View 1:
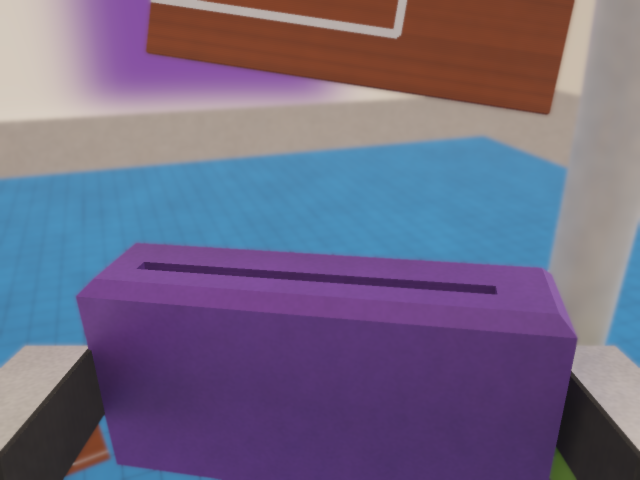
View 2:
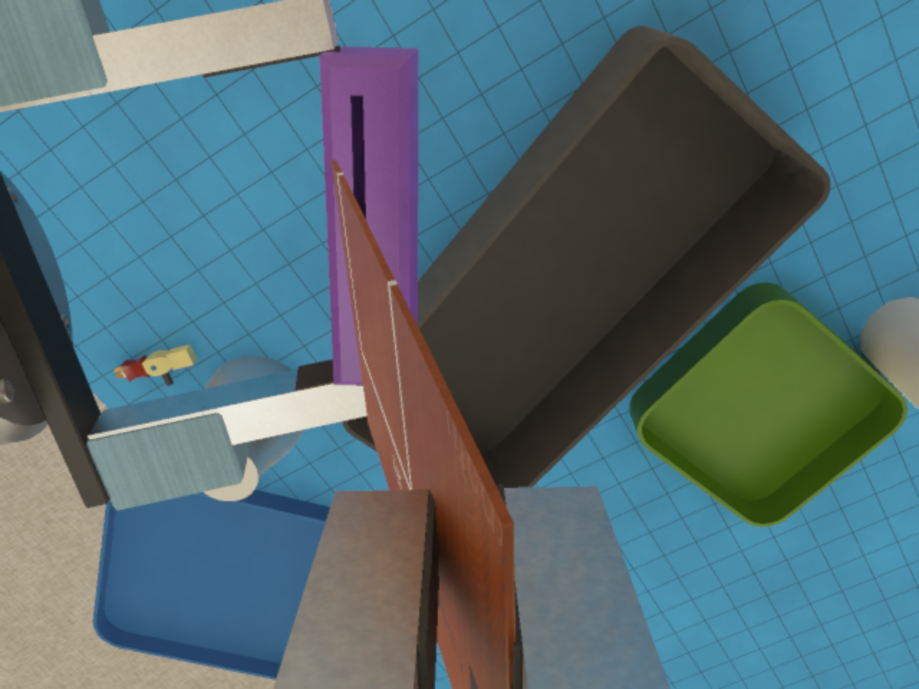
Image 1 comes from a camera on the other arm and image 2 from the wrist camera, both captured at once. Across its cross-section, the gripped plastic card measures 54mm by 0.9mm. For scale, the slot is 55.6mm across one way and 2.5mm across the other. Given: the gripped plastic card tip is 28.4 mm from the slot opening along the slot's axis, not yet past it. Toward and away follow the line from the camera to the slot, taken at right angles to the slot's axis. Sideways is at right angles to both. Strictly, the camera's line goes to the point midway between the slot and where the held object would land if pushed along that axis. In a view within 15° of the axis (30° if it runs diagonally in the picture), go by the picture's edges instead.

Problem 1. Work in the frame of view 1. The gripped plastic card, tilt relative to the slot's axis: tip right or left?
Left

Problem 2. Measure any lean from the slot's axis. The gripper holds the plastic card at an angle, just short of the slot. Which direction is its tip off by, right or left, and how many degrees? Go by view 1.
Left, 10 degrees

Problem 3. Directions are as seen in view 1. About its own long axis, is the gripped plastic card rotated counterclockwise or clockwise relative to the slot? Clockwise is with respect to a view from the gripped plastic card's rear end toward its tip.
Counterclockwise

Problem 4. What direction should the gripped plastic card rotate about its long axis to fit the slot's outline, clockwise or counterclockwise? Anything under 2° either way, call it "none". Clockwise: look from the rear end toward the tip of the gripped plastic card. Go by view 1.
Clockwise

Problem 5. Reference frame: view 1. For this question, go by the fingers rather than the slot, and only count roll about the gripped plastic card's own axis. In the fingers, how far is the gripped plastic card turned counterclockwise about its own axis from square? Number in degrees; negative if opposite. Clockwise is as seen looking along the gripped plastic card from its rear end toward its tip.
2

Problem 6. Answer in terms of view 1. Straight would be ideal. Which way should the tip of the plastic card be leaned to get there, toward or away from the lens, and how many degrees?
Away from the lens, 15°

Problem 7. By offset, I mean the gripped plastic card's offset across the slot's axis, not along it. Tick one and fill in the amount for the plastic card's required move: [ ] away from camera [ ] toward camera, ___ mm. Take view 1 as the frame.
Toward camera, 0.9 mm

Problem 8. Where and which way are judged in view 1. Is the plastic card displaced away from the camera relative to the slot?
Yes

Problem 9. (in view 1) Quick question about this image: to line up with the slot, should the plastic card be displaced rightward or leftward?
It should be displaced leftward.

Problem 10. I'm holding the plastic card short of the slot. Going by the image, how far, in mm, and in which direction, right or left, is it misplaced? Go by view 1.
5.8 mm, right
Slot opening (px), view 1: (307,277)
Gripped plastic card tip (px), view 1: (343,83)
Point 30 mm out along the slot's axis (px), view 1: (299,73)
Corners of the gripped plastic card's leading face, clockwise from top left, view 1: (155,54), (538,113), (536,114), (157,55)
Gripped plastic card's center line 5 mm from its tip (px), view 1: (349,45)
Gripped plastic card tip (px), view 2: (353,304)
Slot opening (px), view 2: (360,232)
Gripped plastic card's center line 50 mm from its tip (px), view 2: (419,482)
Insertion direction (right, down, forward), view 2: [0.00, -0.40, 0.92]
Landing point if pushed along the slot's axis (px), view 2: (370,257)
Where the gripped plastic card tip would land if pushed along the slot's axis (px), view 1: (345,273)

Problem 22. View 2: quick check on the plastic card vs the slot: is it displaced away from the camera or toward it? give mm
away from the camera, 4.4 mm
